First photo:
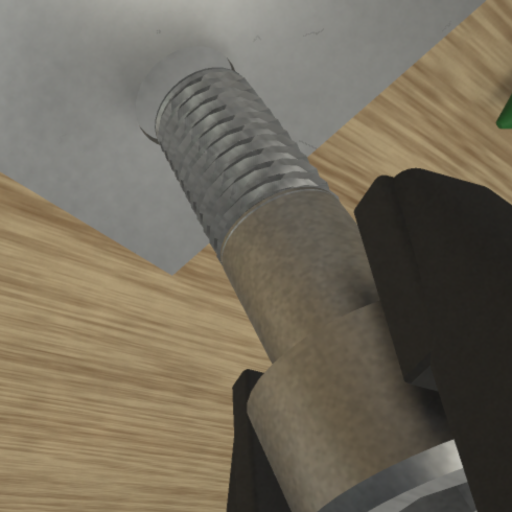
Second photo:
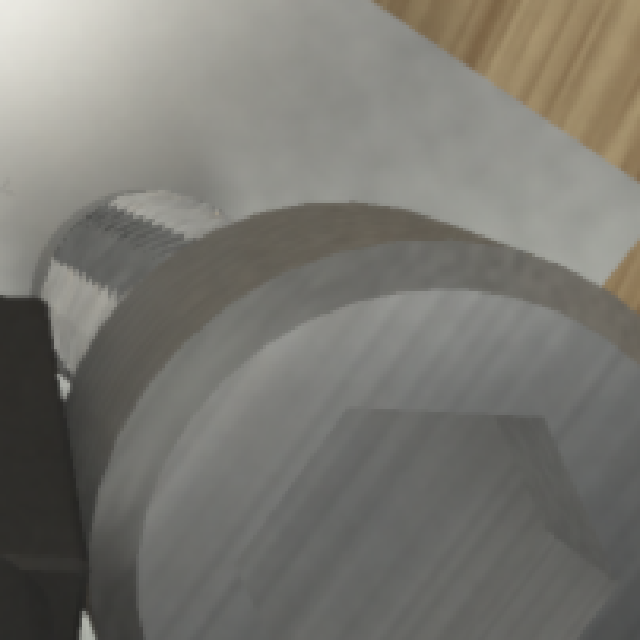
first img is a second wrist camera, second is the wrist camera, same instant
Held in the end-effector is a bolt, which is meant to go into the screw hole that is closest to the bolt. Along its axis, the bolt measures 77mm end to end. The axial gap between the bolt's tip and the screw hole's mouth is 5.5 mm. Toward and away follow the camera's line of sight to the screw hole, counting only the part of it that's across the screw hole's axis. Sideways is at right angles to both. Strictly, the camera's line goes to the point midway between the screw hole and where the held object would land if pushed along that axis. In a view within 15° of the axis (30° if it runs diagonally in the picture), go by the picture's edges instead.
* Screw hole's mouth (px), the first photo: (187, 100)
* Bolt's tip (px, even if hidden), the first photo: (202, 114)
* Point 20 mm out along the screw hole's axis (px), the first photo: (223, 154)
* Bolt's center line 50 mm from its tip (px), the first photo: (328, 314)
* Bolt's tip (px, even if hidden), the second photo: (148, 298)
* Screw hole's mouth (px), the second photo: (141, 300)
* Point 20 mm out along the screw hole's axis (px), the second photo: (166, 348)
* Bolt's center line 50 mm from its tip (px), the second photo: (284, 433)
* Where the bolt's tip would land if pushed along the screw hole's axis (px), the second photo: (142, 286)
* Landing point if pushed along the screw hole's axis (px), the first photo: (193, 100)
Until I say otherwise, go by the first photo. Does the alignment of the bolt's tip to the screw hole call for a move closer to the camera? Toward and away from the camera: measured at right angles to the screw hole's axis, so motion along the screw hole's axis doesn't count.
Yes
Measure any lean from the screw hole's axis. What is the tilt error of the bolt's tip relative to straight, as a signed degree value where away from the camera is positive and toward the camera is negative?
-3.8°
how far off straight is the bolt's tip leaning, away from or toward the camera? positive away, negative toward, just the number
-3.8°
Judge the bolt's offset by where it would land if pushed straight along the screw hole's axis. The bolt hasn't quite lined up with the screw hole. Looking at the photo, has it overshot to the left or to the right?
It has overshot to the right.
